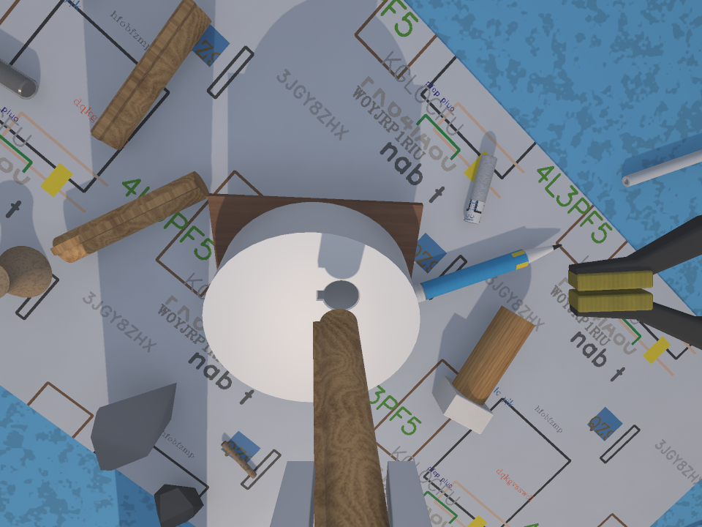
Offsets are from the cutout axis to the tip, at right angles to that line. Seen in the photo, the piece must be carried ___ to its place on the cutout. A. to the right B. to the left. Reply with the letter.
A
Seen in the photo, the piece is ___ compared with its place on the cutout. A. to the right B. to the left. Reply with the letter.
B
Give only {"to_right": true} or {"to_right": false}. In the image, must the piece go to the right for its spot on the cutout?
{"to_right": true}
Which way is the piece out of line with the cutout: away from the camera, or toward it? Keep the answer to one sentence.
It is out of line toward the camera.
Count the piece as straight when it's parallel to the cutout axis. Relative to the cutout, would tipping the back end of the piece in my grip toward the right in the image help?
No
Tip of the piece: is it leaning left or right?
Left.
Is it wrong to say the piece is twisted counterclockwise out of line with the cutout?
No
